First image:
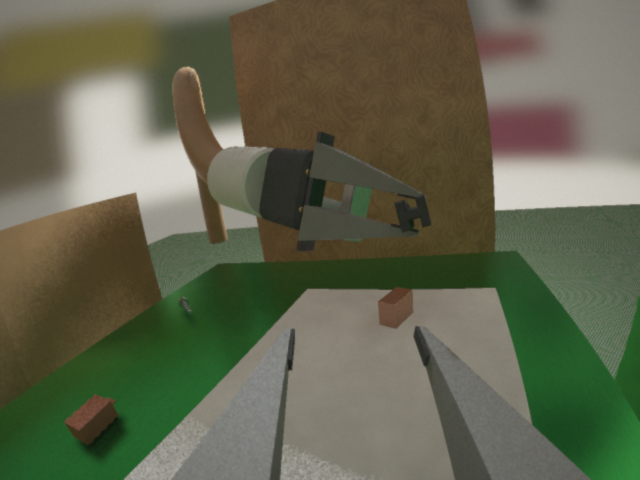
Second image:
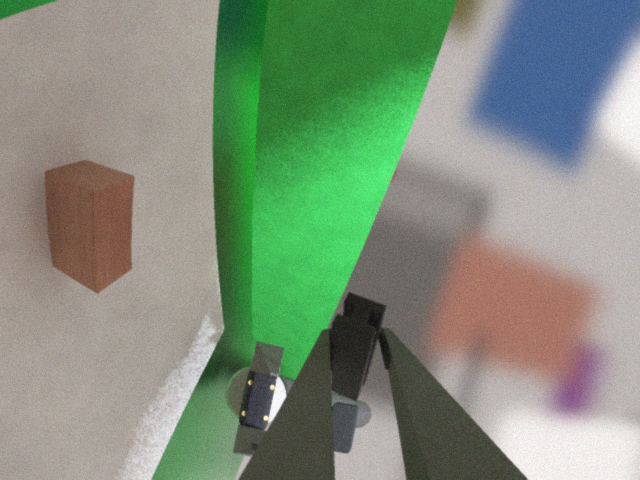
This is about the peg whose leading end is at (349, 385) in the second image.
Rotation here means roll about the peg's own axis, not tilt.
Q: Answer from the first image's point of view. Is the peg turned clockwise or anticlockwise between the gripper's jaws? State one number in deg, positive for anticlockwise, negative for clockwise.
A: 27
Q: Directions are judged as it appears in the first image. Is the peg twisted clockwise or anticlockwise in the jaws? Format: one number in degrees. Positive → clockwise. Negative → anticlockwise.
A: -27
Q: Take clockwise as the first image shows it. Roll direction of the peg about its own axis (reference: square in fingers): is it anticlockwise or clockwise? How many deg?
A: anticlockwise, 27°
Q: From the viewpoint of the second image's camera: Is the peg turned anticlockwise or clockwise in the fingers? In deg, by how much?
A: clockwise, 27°
